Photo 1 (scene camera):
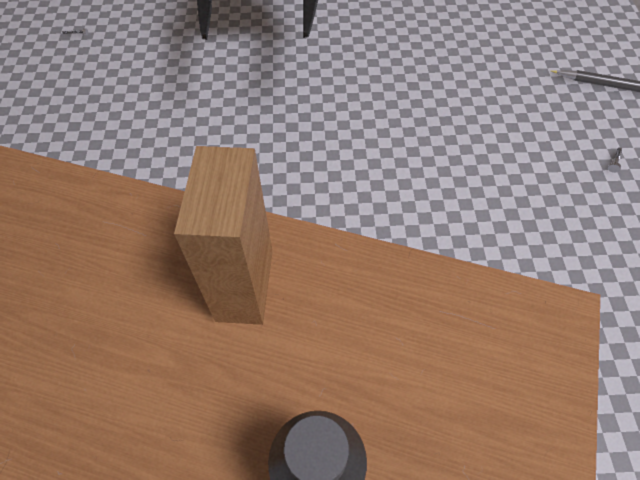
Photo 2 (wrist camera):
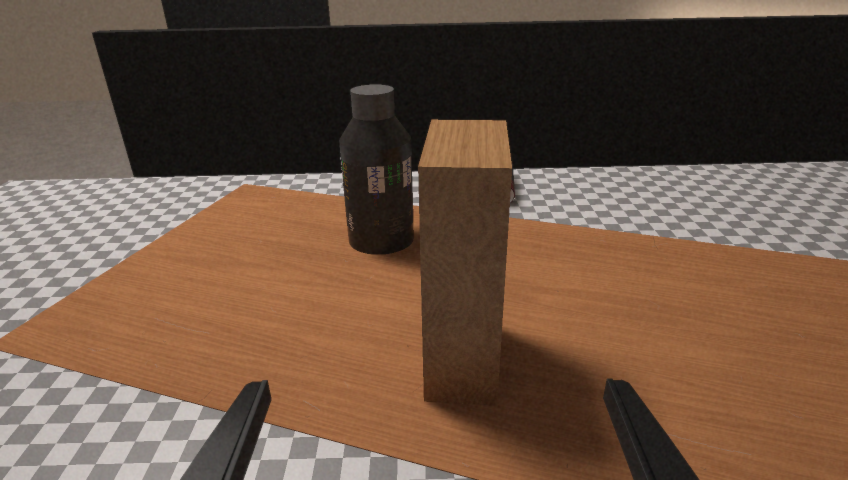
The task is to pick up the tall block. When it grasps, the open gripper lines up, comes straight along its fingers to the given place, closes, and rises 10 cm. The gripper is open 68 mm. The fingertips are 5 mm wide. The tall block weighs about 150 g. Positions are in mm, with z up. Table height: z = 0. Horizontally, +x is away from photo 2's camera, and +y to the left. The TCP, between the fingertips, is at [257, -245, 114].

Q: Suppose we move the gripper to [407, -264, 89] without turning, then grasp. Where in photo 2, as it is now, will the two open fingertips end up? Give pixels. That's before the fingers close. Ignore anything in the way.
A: [398, 196] and [544, 194]

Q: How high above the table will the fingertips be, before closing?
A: 89 mm

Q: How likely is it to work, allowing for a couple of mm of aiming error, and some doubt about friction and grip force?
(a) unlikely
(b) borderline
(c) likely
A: c
